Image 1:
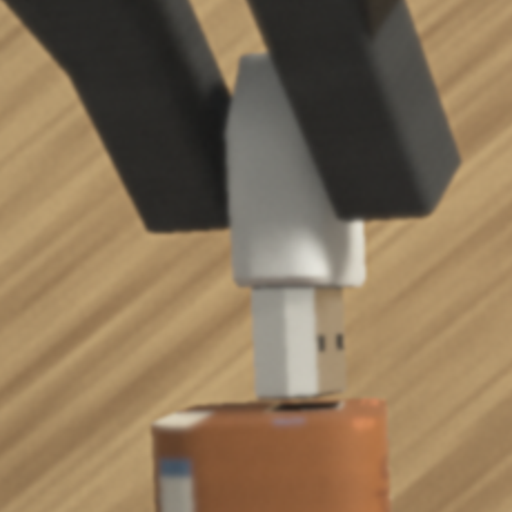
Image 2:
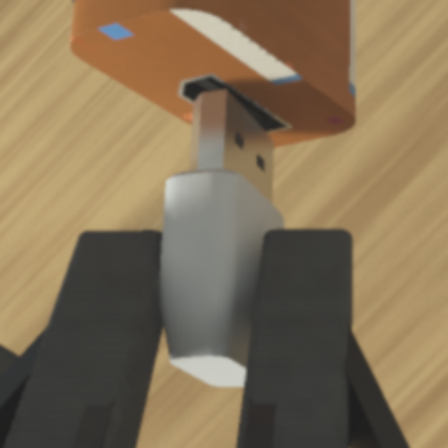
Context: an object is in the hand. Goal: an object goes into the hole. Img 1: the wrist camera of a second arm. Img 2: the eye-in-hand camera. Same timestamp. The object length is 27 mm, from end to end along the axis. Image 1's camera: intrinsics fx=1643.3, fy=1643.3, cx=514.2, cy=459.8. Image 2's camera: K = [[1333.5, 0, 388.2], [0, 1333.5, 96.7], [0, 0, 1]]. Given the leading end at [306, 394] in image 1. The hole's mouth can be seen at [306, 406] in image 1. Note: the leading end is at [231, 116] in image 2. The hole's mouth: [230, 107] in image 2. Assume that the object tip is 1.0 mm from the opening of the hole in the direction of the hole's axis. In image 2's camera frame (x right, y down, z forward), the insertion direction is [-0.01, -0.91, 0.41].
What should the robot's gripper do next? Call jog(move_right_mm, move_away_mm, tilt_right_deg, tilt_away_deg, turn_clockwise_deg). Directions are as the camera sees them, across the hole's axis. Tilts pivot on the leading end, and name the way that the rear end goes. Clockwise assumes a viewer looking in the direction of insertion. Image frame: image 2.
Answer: jog(-0.2, -0.2, 0, 0, -12)
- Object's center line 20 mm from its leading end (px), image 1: [296, 151]
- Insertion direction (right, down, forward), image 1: [0.03, 1.00, 0.09]
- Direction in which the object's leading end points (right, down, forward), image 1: [0.03, 1.00, 0.09]
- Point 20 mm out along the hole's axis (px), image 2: [221, 291]
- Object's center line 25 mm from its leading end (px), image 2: [220, 351]
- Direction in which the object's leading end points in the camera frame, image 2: [0.00, -0.91, 0.41]
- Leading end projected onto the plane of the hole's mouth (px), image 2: [232, 108]
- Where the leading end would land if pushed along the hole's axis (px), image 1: [306, 406]
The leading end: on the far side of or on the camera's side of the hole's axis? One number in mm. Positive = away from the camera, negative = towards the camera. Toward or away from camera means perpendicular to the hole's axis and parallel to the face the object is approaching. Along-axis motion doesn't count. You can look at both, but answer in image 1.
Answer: 0
